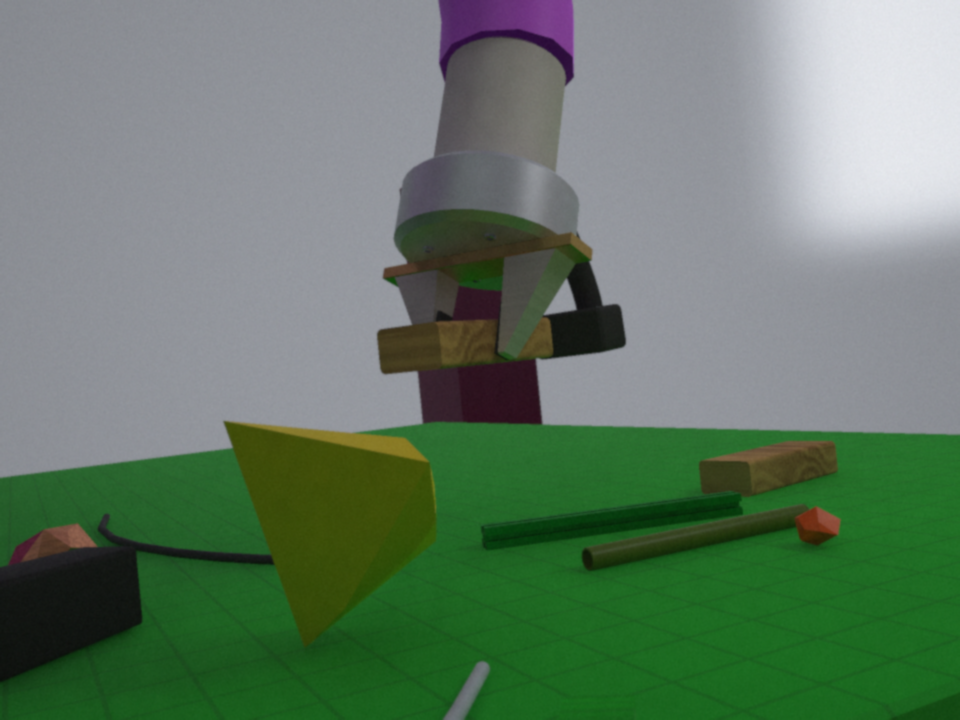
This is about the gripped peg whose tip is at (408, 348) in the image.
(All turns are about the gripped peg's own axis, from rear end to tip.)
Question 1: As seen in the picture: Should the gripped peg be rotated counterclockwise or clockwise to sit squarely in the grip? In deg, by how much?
0°
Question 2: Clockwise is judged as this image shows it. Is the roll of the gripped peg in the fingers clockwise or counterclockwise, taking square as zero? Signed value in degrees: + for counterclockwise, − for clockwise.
0
